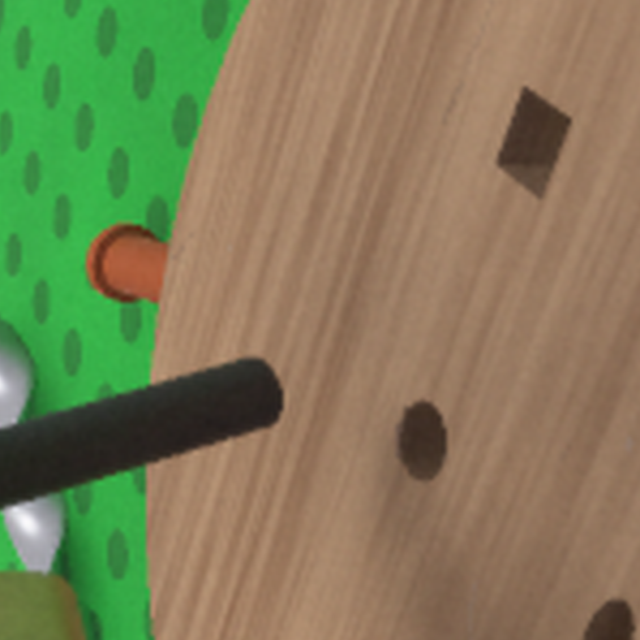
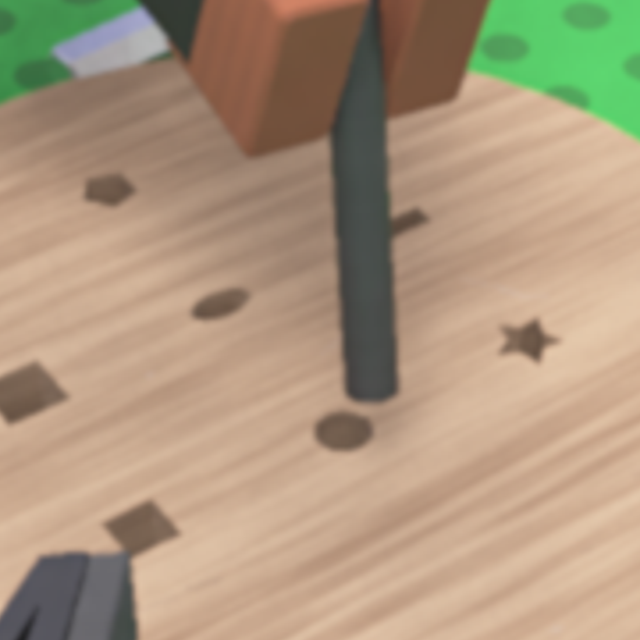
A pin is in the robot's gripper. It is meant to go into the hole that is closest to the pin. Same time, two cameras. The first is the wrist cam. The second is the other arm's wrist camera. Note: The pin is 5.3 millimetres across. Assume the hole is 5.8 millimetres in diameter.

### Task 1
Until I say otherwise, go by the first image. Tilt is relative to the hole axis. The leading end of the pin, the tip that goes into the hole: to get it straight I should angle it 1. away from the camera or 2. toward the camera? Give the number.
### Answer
2
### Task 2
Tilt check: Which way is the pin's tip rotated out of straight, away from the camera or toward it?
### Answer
The tip is rotated 9° away from the camera.
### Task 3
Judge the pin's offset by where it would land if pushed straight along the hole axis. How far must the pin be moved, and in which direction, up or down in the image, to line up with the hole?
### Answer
3.6 mm down
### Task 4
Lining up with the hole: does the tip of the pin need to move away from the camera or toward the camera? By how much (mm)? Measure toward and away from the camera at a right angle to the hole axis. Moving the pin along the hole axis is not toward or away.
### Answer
toward, 4.6 mm
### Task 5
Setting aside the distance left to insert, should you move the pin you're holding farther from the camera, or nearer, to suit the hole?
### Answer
Nearer
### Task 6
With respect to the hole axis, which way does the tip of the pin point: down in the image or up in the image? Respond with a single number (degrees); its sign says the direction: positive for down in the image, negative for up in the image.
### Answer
-14
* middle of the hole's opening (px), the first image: (421, 441)
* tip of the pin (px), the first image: (260, 391)
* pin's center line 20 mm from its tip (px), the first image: (29, 460)
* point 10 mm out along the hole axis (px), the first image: (295, 441)
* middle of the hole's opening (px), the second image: (343, 430)
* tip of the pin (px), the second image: (372, 392)
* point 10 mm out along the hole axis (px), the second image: (343, 356)
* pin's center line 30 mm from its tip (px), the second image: (356, 100)
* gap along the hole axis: 10.1 mm
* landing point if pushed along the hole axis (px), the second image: (371, 467)
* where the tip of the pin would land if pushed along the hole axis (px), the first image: (384, 391)
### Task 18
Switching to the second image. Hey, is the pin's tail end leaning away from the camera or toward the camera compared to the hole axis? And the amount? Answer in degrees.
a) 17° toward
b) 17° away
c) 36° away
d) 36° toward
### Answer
b
